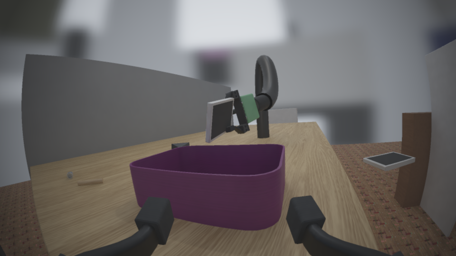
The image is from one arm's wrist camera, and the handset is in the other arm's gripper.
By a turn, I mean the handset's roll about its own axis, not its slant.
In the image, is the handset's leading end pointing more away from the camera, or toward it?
toward
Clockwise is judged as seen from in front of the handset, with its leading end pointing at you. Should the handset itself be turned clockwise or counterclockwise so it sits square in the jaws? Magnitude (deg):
counterclockwise, 24.4°
